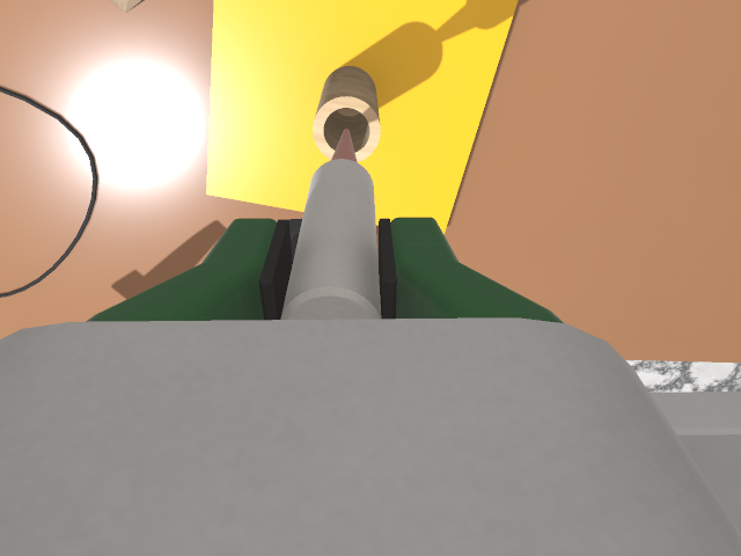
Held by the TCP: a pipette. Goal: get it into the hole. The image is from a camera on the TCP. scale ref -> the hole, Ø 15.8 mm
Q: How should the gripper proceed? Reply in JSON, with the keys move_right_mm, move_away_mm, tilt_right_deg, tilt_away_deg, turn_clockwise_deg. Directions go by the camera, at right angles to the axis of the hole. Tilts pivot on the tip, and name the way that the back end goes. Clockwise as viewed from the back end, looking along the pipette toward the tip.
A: {"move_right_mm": 0.1, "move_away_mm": 0.6, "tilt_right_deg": 0, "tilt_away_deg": 0, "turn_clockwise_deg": 0}
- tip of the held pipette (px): [346, 131]
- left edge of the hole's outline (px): [323, 129]
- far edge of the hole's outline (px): [344, 153]
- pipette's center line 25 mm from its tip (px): [344, 156]
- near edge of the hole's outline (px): [348, 107]
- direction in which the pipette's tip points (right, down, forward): [-0.01, -0.53, 0.85]
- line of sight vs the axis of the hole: 16°
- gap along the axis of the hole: 0.0024 m
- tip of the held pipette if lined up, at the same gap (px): [346, 133]
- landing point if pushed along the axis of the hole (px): [346, 129]
